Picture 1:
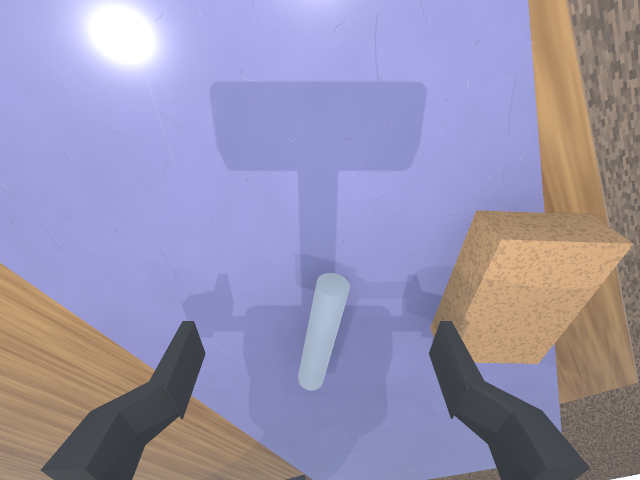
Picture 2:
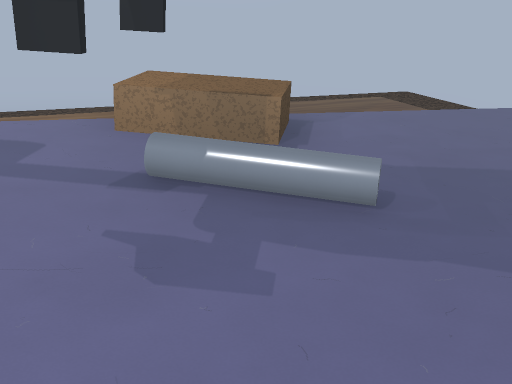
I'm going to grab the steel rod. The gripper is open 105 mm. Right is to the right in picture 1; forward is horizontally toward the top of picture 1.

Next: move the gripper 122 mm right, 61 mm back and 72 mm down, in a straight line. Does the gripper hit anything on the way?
Yes.
